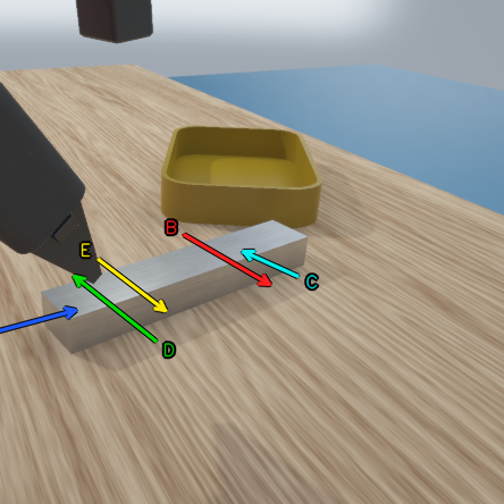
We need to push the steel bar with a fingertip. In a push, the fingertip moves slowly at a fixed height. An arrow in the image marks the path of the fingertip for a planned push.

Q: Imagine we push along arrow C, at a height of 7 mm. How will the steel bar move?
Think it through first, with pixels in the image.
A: The push goes from (297, 276) to (243, 251).
In the image, it goes mostly left.
The center of mass is at (187, 276). Projected to the push's height, it's at (187, 284).
The push's line passes above the center of mass.
Pushing left, above the center of mass, turns it counterclockwise.
Answer: It slides, and turns counterclockwise by about 25° (seen from above).
